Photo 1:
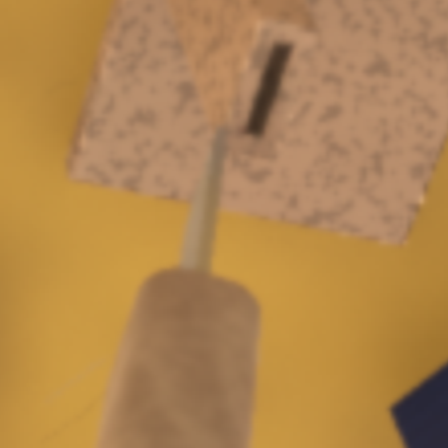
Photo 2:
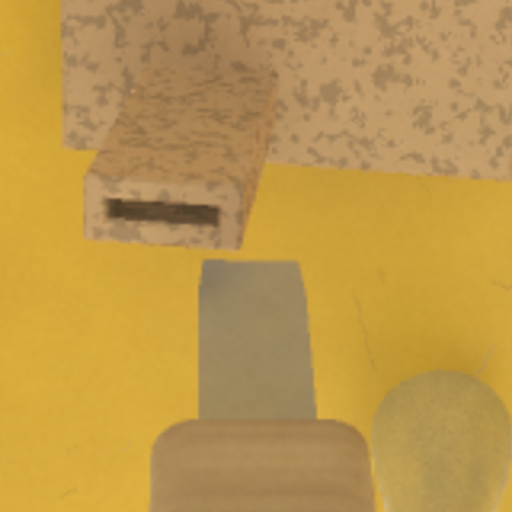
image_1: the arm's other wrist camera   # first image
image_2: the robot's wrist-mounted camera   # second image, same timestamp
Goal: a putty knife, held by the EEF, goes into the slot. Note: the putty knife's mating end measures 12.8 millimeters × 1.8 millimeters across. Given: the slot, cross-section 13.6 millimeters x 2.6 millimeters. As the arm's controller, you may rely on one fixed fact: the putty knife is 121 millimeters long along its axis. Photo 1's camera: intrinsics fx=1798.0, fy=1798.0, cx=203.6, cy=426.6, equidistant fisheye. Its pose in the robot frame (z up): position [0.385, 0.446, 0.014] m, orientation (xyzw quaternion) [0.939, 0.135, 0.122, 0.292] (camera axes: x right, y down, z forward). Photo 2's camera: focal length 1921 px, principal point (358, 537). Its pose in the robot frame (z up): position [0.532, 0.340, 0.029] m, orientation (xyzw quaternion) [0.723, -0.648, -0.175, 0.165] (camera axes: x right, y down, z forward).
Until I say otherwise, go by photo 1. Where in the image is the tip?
(209, 161)
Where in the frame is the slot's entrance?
(269, 91)
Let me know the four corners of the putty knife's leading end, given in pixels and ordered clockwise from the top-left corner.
(218, 124), (224, 126), (200, 198), (193, 196)
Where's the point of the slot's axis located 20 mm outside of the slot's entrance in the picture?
(299, 161)
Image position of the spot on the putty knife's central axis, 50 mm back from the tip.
(176, 397)
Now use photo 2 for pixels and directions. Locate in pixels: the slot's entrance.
(162, 213)
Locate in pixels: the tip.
(250, 263)
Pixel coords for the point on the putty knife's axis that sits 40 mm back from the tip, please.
(259, 460)
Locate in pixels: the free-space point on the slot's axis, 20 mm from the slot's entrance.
(139, 270)
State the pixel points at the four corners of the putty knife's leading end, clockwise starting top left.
(202, 259), (297, 260), (297, 266), (203, 266)
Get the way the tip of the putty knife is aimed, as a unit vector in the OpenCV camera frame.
[-0.07, -0.63, 0.77]
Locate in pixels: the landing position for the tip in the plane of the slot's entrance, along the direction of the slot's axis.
(251, 259)
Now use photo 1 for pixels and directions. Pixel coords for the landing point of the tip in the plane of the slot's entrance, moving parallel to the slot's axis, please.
(207, 157)
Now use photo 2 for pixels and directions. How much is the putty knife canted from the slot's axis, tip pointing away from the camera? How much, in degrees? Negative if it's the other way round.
-9
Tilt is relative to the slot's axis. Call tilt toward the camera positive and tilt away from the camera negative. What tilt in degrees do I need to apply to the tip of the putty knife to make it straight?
-9°
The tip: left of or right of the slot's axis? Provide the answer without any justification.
Right
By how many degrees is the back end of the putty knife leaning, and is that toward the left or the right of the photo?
10°, toward the right.
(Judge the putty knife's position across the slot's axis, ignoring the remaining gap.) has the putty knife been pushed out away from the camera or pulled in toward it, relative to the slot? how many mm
pushed out away from the camera, 1.8 mm
